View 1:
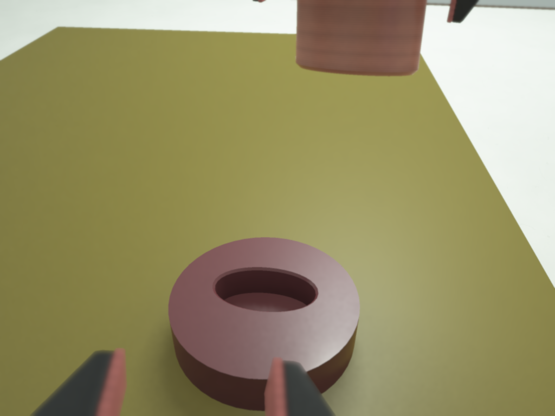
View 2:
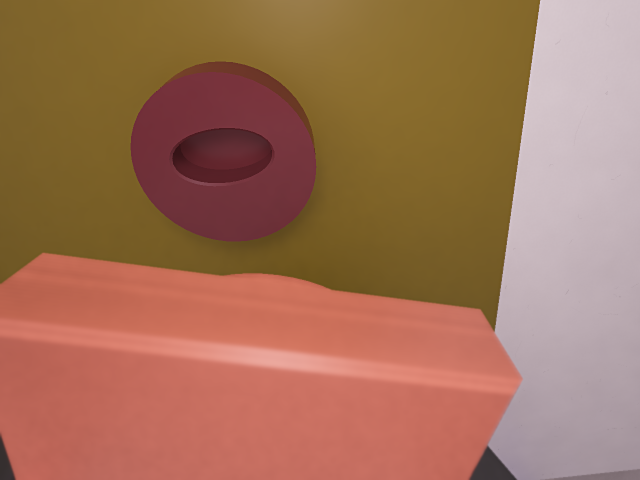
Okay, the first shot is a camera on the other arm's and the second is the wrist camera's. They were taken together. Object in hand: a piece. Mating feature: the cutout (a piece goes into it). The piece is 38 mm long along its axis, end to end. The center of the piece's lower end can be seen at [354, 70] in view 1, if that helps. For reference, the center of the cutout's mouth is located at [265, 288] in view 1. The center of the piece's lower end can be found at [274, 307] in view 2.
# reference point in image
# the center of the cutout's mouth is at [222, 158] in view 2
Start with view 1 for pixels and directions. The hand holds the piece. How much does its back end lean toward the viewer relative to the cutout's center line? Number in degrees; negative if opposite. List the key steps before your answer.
Leading end at [354, 70]
10 mm back along its center line: [357, 31]
If it were straight, that would be at [358, 32]
The difference has a component of 1.7 px away from the viewer
At about 1.07 px/mm, that's 1.7 / 1.07 = 1.6 mm
Its back end leans asin(1.6 / 10) = 9° that way, so its leading end points toward the viewer
Answer: -9
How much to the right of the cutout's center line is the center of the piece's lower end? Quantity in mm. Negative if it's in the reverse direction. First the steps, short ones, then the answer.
Leading end at [354, 70], cutout at [265, 288]
Gap along the axis ≈ 84.7 mm
Pushed straight in, it lands at [330, 291]
Its miss has a component of 65.9 px to the right
Scale that way ≈ 2.65 px/mm
Offset = 65.9 / 2.65 = 24.9 mm
Answer: 24.9
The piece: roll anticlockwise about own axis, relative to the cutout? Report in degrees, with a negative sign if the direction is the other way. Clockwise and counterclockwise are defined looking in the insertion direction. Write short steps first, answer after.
Across its leading end, its midline runs from [301, 66] to [411, 74]
Matched to the cutout, that would run from [298, 68] to [411, 71]
So it's rolled about 16° clockwise
Answer: -16
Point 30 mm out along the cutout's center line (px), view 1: [264, 225]
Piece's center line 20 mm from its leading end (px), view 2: [260, 387]
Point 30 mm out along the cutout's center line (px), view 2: [207, 196]
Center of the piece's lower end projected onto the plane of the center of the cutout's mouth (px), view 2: [285, 144]
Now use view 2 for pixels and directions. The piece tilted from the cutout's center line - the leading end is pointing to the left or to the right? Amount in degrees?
5° right
